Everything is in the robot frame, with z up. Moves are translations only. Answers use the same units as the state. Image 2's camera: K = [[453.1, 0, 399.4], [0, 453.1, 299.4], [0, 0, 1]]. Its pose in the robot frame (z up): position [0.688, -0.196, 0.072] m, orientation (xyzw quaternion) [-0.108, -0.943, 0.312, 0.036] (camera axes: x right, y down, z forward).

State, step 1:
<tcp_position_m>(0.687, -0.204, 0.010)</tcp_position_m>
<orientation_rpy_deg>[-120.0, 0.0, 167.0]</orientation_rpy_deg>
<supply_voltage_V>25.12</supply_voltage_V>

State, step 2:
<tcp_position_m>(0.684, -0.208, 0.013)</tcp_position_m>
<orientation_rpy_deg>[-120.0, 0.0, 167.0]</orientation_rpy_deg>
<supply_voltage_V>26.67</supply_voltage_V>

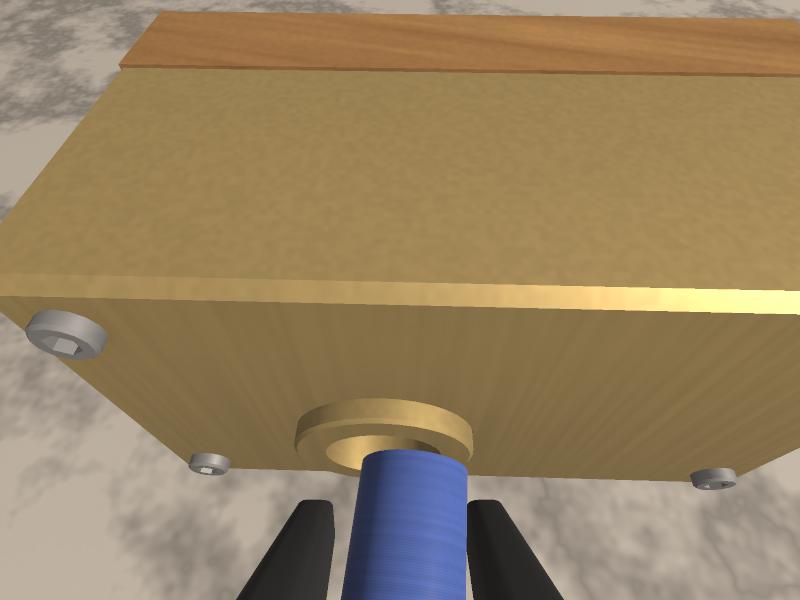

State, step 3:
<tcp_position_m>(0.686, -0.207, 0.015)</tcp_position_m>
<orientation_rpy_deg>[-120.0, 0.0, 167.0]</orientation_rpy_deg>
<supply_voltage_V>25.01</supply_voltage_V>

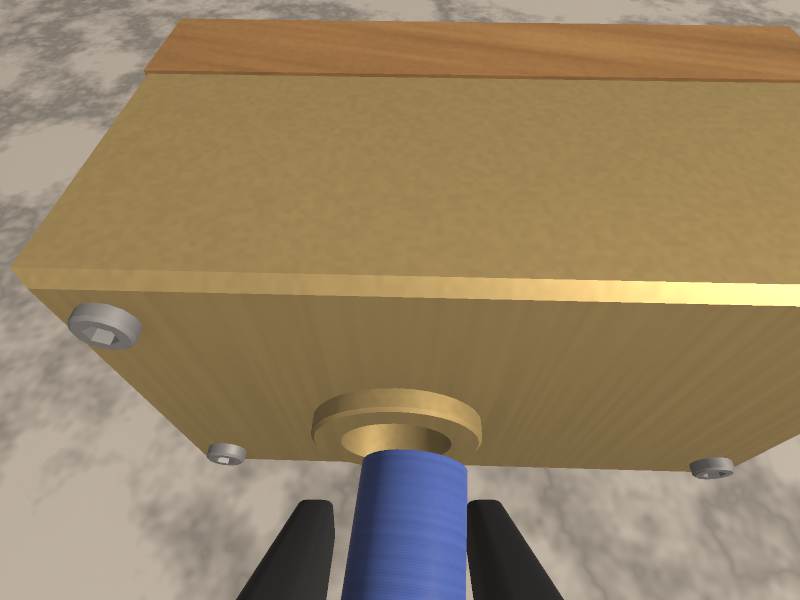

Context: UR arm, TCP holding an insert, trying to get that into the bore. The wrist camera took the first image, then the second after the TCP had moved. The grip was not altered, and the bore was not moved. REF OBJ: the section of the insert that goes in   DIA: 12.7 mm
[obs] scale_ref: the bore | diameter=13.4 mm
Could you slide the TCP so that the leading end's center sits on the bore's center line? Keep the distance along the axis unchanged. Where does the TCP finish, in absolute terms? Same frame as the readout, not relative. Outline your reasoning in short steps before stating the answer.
Now at (0.686, -0.207, 0.015)
Move by (0.002, -0.001, 0.001)
x: 0.686 + 0.002 = 0.688
y: -0.207 - 0.001 = -0.208
z: 0.015 + 0.001 = 0.016
So: (0.688, -0.208, 0.016)
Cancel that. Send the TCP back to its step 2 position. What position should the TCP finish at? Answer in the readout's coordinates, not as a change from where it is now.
(0.684, -0.208, 0.013)
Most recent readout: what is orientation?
[-120.0, 0.0, 167.0]
